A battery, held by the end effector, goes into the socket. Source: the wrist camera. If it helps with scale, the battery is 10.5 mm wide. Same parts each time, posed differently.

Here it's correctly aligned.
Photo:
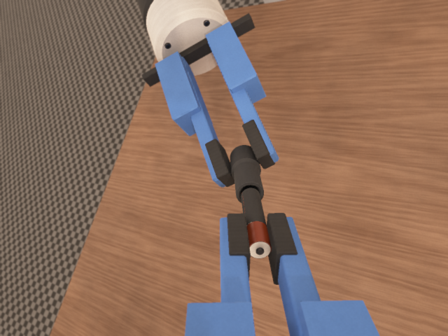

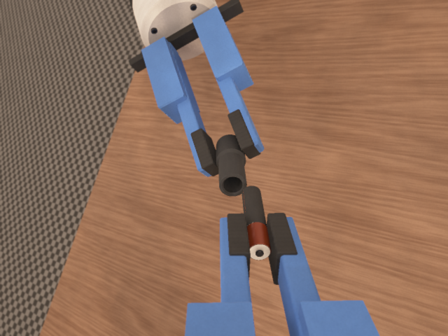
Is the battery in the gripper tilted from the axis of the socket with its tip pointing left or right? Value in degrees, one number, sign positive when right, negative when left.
+1
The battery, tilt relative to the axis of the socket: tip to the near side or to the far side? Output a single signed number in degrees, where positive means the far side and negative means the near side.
0
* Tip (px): (251, 193)
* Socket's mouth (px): (233, 185)

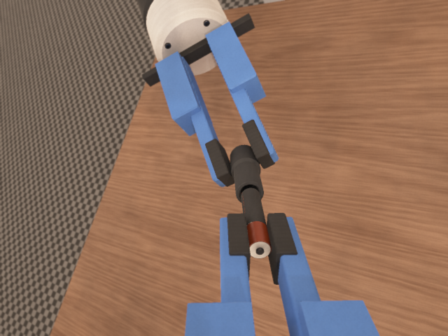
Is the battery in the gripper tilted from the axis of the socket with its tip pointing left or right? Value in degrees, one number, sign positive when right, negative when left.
0
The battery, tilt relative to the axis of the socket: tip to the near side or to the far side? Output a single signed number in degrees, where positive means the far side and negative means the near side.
0
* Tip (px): (250, 195)
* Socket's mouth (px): (249, 193)

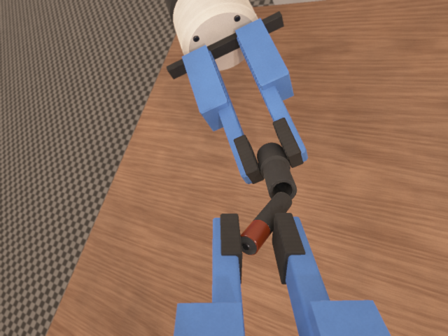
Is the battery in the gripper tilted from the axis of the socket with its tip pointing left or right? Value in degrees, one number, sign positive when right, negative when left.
+29
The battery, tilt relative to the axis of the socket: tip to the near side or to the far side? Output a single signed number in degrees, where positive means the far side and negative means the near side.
+13
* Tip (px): (283, 200)
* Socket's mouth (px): (282, 191)

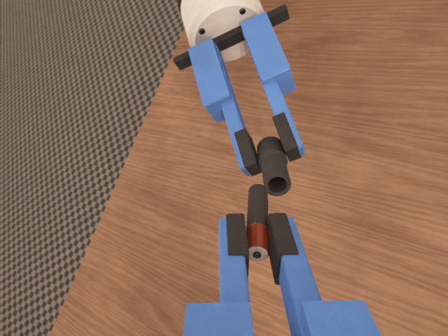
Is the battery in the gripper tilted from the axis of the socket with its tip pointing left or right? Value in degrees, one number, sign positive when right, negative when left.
+5
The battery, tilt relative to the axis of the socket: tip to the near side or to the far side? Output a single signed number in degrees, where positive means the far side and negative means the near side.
-3
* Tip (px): (258, 191)
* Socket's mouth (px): (277, 185)

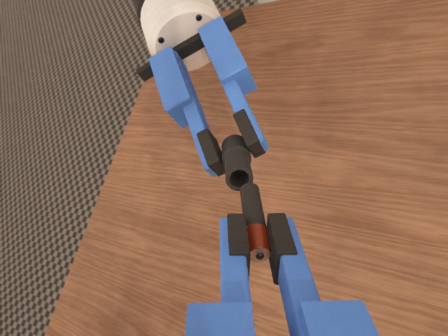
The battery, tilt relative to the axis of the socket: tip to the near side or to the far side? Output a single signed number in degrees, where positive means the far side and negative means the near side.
-11
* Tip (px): (249, 189)
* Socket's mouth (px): (239, 179)

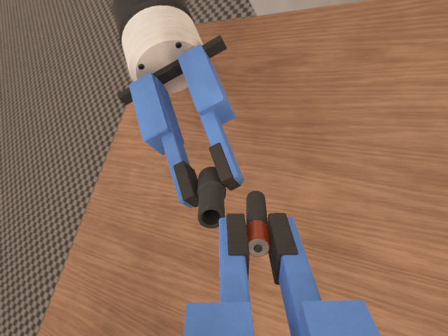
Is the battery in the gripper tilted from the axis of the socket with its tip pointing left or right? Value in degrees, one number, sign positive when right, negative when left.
+5
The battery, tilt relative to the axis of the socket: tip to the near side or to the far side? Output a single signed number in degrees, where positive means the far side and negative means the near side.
+5
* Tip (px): (255, 198)
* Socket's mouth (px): (211, 218)

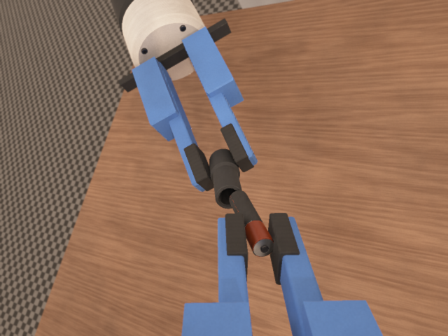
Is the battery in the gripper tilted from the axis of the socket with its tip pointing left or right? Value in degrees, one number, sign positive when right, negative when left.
-8
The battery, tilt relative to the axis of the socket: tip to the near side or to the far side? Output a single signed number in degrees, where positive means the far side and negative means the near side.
+1
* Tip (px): (238, 198)
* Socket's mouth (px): (229, 197)
